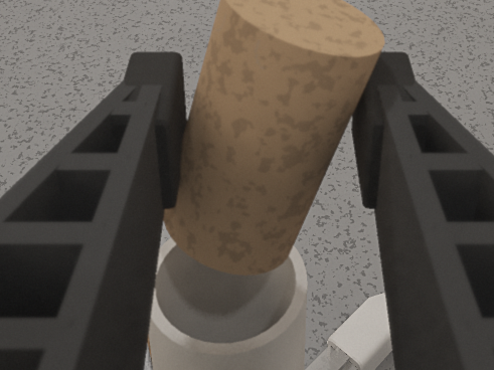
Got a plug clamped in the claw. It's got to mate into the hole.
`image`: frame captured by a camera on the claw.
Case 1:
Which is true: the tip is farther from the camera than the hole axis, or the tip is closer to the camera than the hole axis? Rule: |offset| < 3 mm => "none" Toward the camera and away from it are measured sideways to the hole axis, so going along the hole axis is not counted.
none
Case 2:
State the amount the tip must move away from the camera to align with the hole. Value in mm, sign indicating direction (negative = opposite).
-1
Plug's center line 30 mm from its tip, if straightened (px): [222, 64]
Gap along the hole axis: 12 mm
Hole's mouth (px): [225, 279]
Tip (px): [228, 223]
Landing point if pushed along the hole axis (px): [230, 275]
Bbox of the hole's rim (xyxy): [155, 225, 295, 343]
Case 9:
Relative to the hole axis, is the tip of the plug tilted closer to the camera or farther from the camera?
Closer
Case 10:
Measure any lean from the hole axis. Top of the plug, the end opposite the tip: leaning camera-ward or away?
Away
